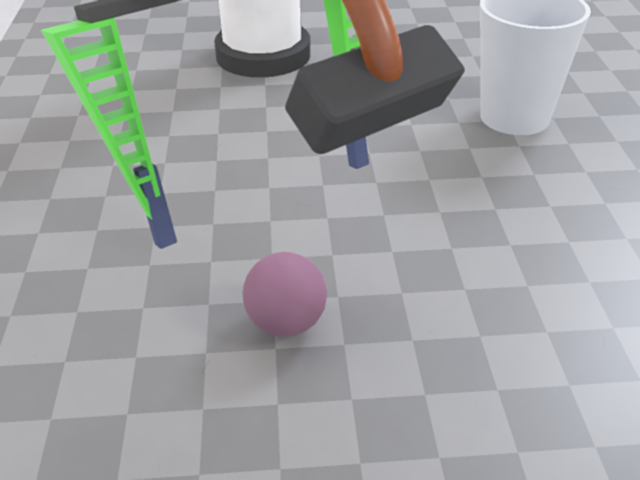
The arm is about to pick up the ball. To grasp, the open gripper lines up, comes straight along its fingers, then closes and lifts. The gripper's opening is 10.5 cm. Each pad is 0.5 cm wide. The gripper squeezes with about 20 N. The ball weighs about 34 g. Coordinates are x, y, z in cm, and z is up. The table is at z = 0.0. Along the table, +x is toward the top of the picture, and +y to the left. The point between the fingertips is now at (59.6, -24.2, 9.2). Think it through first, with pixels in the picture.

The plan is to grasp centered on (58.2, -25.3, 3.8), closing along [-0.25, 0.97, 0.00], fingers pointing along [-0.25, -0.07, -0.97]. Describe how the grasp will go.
Open fingertips: (195, 315) and (385, 279)
Their height above the table: 3.8 cm
Way in: clear.
The fingers overlap it by 0.6 cm from their tips.
They meet a corner or a slope.
That's too steep for friction to hold.
Answer: It slips out as the fingers close.
